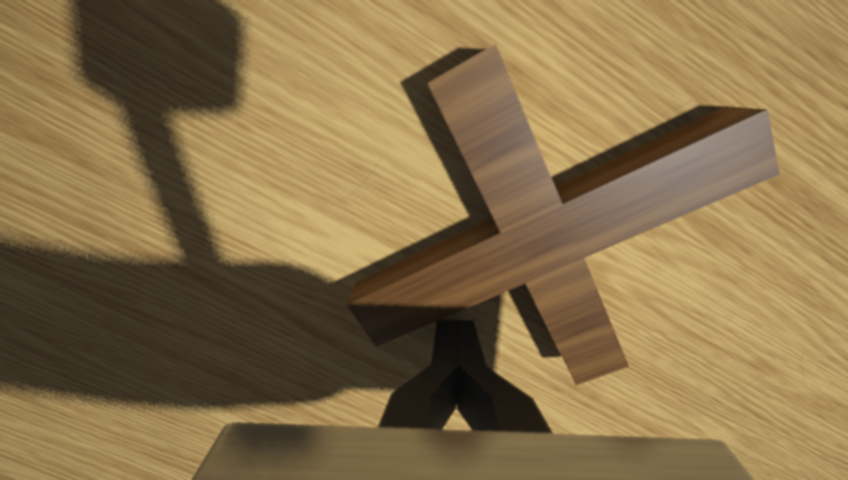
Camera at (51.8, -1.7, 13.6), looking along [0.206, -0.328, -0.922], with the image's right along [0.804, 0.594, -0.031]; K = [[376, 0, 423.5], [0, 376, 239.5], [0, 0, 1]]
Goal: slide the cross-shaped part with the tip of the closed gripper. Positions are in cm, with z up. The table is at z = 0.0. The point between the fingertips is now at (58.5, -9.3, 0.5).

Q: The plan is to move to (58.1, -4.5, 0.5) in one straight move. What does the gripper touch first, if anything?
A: The cross-shaped part

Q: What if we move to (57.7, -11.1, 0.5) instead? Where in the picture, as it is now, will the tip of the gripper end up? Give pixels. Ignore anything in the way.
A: (414, 357)
